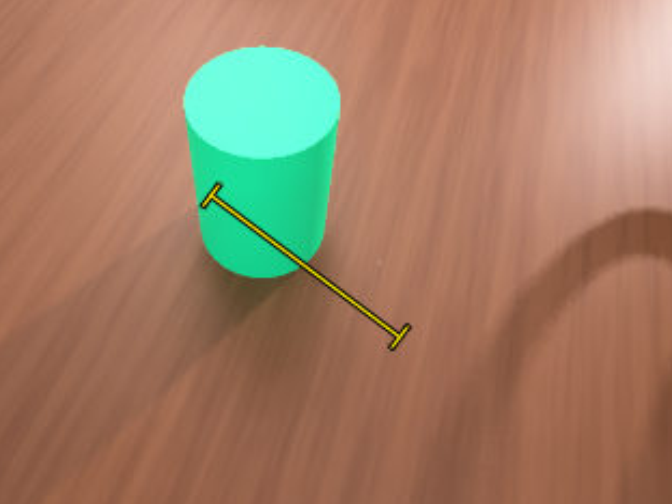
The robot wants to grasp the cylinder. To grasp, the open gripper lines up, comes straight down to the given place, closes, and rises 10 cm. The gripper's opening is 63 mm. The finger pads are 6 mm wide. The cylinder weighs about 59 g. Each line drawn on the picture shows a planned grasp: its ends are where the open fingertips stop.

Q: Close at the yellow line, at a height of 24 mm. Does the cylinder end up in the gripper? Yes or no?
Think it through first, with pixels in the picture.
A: Open fingertips: (211, 195) and (399, 337)
Way in: a finger hits the cylinder at (209, 112).
Answer: No
